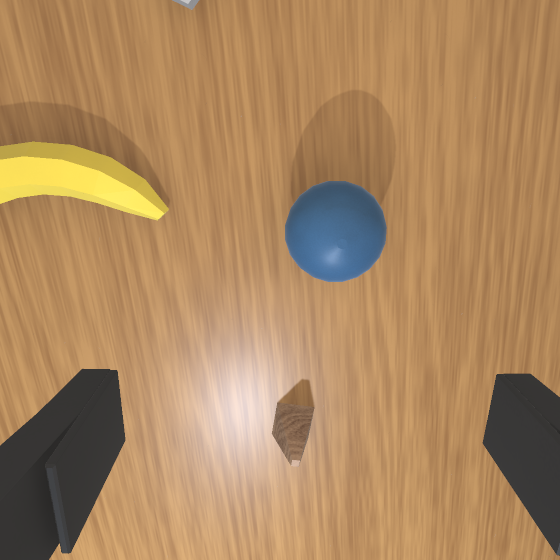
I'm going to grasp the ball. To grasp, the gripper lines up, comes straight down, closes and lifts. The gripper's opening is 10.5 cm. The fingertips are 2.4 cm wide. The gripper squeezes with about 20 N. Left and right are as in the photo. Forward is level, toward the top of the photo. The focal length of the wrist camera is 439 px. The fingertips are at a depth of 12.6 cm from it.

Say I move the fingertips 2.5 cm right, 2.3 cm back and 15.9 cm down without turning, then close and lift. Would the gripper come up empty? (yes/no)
yes

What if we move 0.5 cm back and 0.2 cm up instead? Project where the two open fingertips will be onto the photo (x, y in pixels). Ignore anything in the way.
(121, 426) and (489, 429)

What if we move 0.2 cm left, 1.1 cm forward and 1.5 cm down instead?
(129, 346) and (466, 350)

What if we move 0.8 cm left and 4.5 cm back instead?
(113, 526) and (442, 528)

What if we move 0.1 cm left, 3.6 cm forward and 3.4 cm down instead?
(142, 252) and (456, 256)
